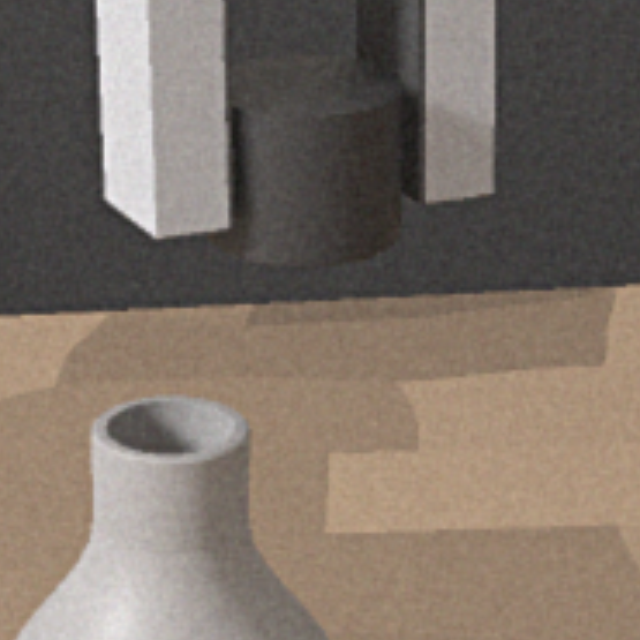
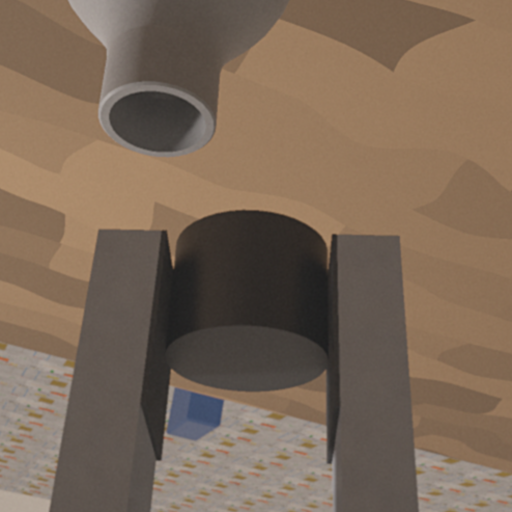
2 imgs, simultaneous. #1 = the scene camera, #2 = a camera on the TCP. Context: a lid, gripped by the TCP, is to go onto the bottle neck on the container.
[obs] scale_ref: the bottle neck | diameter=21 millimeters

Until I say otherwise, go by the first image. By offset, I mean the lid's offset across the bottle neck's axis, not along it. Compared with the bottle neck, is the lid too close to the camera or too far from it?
Too far
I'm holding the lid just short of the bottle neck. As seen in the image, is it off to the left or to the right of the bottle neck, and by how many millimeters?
To the right, 17.2 mm
